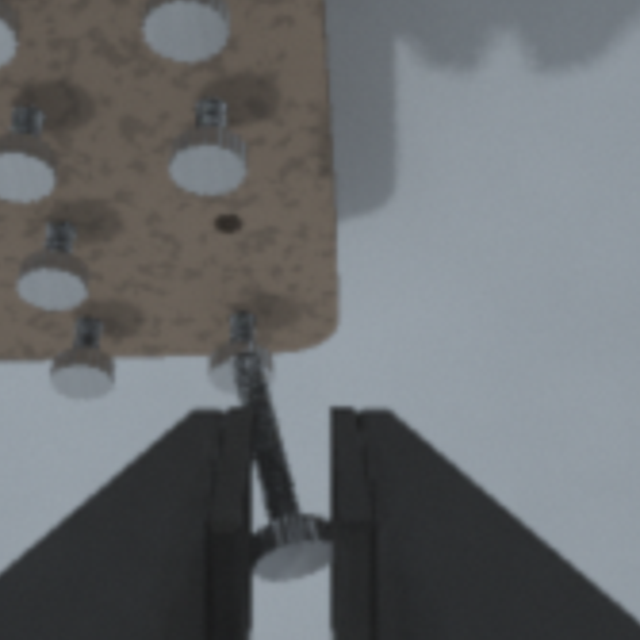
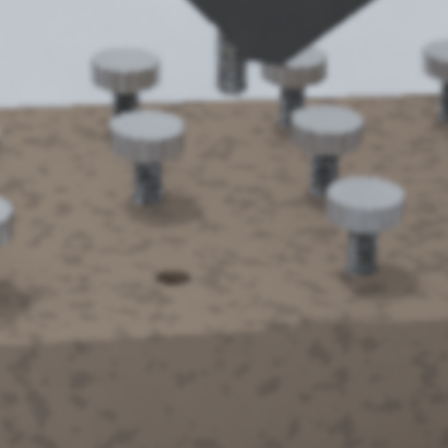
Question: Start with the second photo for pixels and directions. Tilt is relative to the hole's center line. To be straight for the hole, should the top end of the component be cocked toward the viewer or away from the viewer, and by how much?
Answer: Away from the viewer, 13°

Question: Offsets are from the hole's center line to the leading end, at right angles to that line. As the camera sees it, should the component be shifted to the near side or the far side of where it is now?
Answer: the far side

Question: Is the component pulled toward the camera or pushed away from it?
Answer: pulled

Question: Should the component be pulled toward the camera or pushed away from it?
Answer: pushed

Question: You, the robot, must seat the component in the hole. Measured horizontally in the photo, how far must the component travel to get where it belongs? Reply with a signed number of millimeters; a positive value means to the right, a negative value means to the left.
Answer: -5 mm
